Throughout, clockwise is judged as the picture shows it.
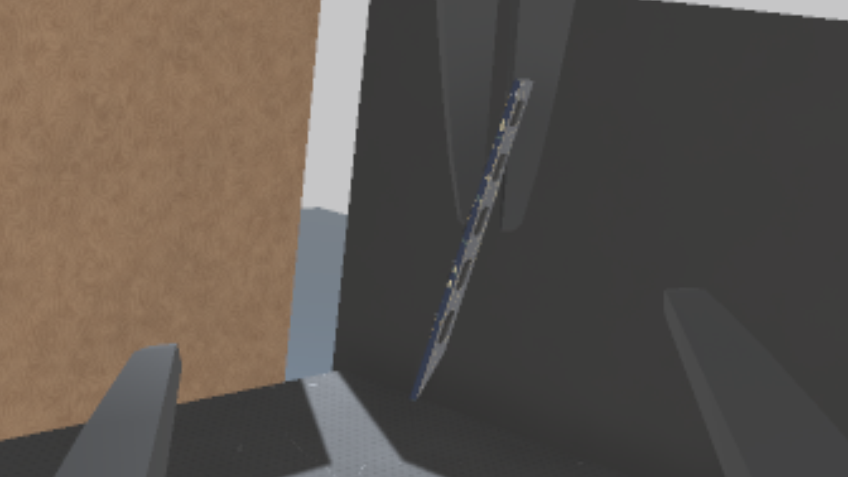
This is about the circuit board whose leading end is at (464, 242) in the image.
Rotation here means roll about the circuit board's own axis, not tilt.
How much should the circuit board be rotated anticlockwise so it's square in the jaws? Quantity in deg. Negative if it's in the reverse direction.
+11.3
